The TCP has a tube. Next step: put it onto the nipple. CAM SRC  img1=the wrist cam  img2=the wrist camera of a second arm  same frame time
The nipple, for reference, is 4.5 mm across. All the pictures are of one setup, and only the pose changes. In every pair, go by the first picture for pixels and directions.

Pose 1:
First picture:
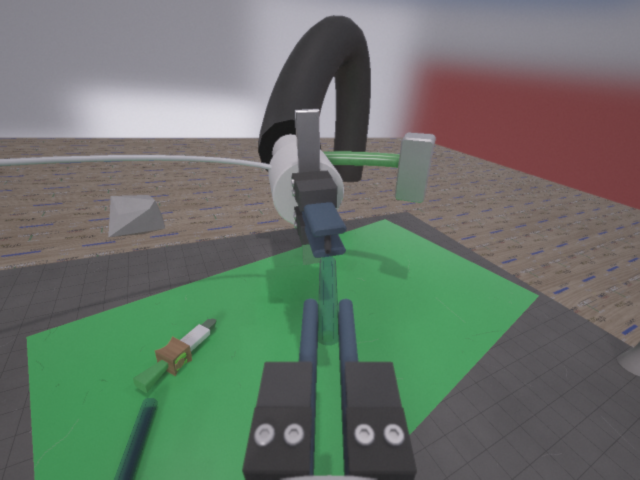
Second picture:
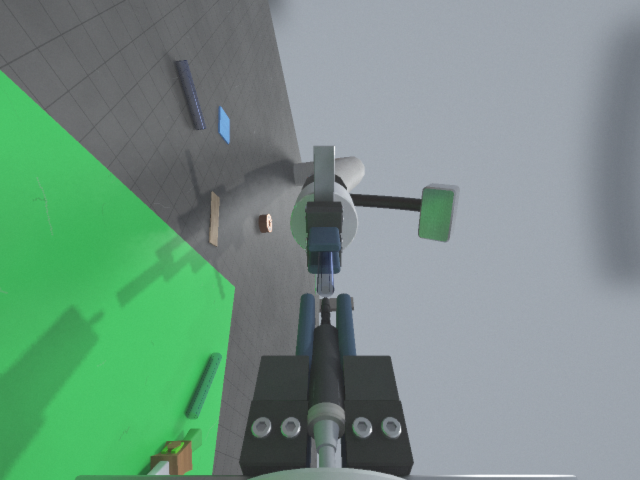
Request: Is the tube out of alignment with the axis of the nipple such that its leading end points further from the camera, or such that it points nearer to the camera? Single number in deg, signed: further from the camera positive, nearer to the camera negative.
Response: 0.0
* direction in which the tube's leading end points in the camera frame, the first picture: [0.01, -0.53, 0.85]
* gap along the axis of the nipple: 10 mm

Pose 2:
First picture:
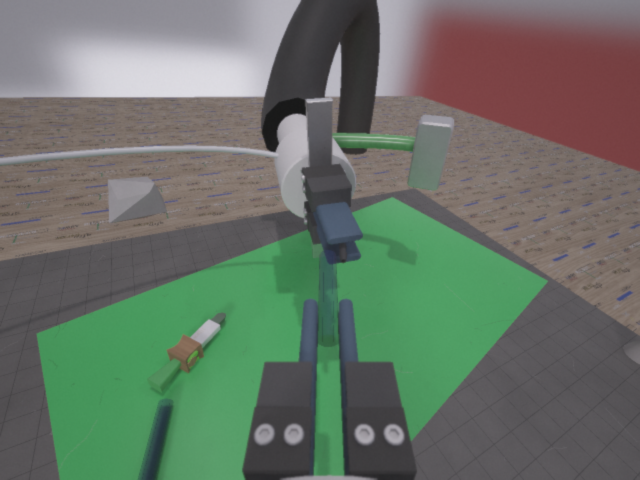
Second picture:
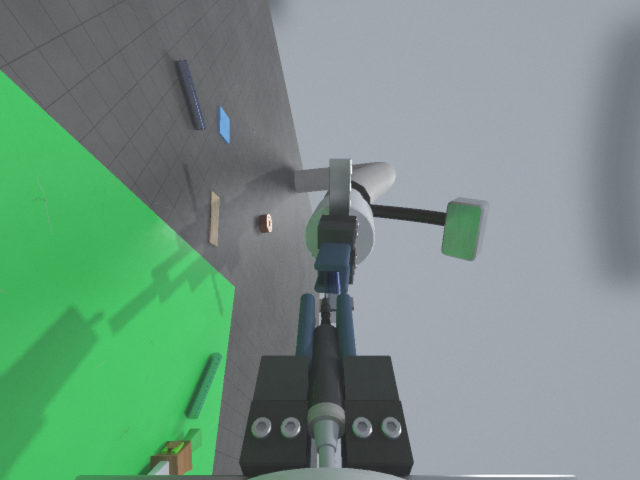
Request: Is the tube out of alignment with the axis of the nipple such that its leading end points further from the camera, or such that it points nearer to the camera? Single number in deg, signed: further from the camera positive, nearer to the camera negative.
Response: 0.0
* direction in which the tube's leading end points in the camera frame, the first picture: [0.00, -0.63, 0.78]
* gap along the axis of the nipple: 0 mm

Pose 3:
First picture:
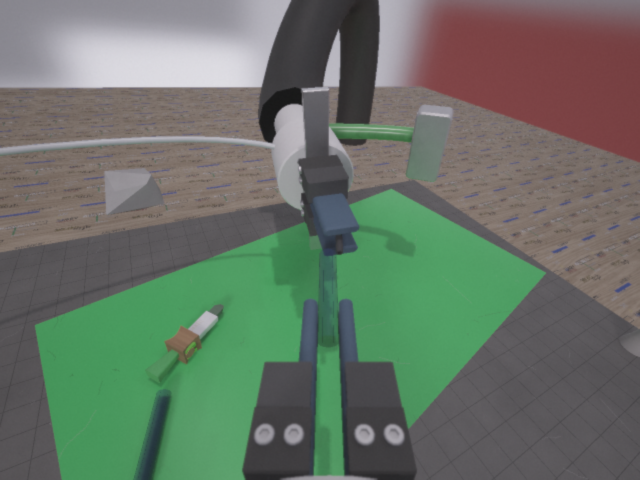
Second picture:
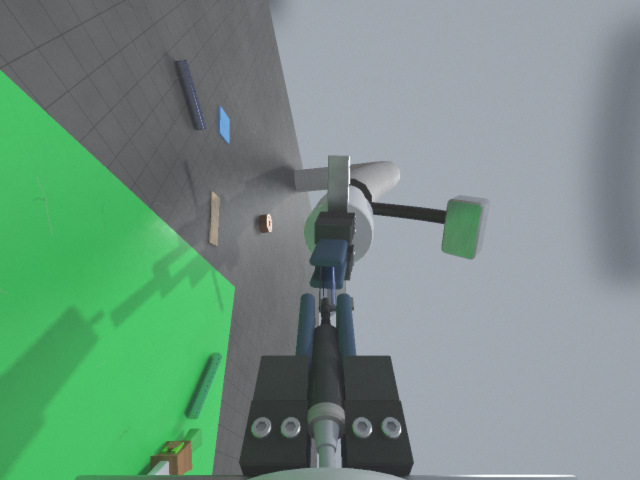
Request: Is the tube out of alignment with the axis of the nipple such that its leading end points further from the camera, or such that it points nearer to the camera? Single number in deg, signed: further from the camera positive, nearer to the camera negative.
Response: 0.0
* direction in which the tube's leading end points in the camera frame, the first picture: [0.00, -0.65, 0.76]
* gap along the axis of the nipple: 2 mm

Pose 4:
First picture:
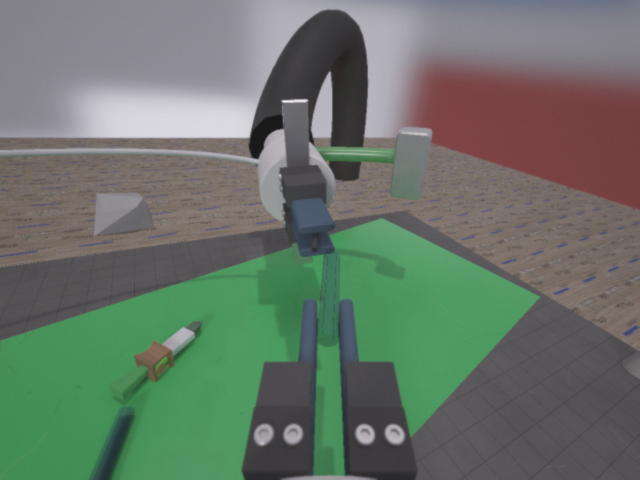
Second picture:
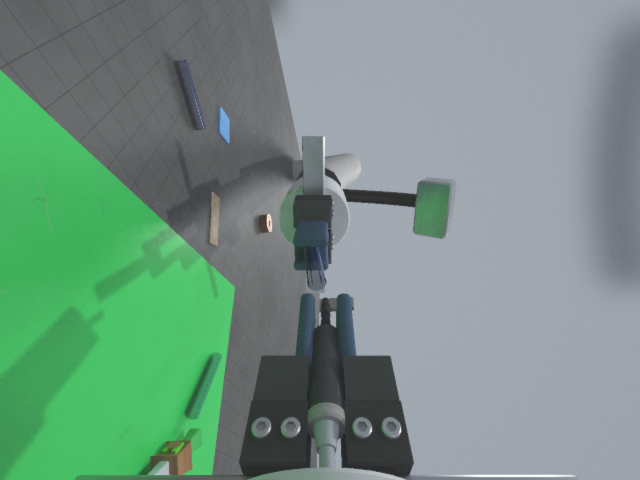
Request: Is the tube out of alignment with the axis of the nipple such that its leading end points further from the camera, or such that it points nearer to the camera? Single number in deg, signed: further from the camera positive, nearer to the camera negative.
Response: -5.7
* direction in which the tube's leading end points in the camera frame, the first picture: [0.05, -0.61, 0.79]
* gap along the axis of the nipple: 1 mm

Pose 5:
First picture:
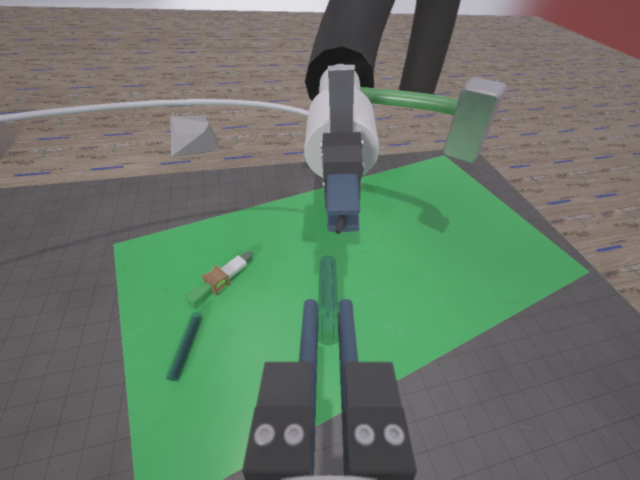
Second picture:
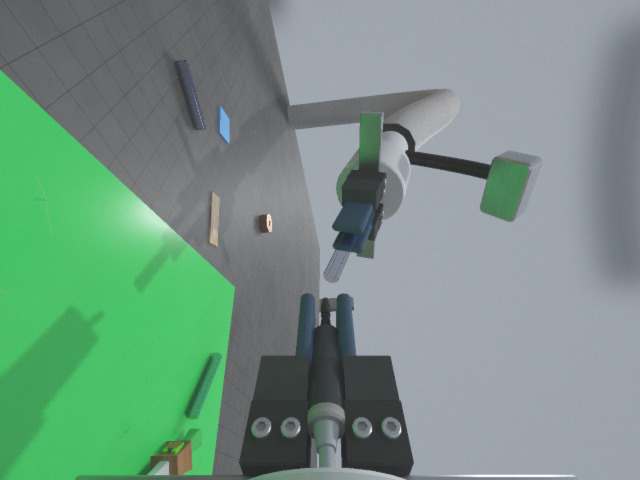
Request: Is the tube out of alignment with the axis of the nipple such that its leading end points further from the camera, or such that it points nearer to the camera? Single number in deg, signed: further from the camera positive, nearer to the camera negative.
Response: 21.0
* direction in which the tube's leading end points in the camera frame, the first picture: [0.01, -0.53, 0.85]
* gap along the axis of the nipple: 25 mm
